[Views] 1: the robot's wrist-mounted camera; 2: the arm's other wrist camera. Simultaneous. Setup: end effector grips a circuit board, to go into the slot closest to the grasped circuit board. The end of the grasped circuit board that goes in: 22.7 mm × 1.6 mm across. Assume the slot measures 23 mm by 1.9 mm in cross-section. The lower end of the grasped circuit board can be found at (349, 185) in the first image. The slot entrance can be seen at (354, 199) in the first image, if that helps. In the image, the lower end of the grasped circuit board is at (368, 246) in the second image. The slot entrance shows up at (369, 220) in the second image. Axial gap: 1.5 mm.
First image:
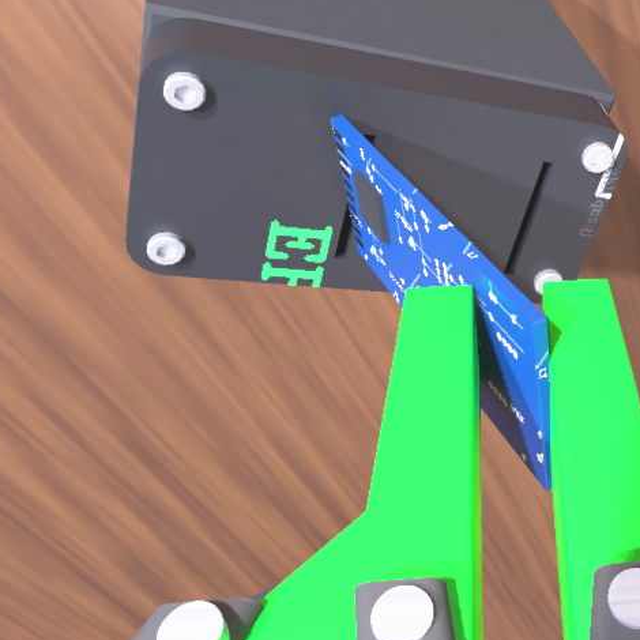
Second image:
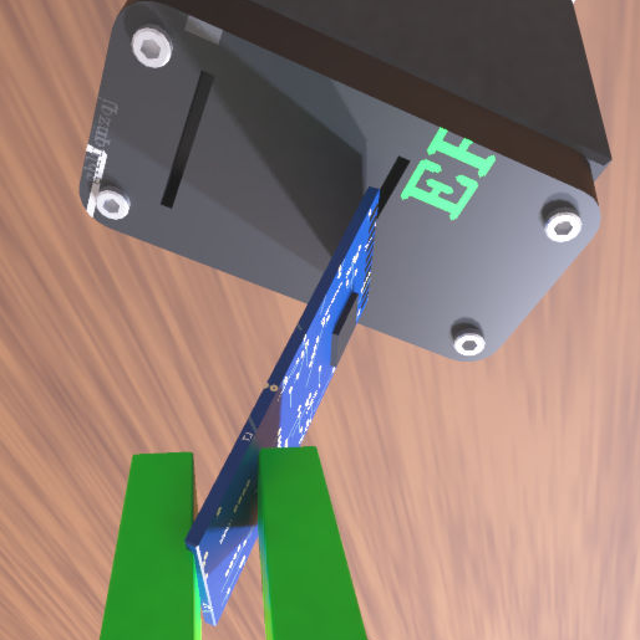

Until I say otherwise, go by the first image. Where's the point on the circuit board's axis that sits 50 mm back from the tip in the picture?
(502, 360)
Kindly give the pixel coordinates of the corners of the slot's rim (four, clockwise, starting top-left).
(363, 133), (376, 135), (346, 259), (334, 257)
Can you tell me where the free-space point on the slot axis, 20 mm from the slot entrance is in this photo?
(370, 278)
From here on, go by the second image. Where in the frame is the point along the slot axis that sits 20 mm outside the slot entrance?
(360, 307)
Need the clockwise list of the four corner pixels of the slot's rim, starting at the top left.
(398, 155), (410, 160), (344, 277), (333, 272)
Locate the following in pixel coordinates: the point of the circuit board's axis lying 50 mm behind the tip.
(236, 517)
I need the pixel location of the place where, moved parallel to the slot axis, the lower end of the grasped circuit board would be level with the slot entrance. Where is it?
(369, 240)
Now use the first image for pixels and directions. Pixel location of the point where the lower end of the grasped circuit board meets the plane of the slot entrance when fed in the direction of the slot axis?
(348, 180)
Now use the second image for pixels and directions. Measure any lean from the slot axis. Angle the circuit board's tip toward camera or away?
away
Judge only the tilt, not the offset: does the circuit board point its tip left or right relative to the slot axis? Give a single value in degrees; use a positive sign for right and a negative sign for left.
14.4
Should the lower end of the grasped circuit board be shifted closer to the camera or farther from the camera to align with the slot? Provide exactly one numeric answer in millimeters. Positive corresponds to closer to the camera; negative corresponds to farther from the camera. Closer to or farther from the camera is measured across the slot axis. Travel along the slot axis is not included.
3.6
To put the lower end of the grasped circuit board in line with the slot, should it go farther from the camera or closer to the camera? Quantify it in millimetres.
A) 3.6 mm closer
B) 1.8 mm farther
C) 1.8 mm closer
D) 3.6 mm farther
A
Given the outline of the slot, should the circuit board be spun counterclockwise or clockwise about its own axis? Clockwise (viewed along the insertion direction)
clockwise
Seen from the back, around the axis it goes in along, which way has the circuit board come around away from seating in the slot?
Counterclockwise
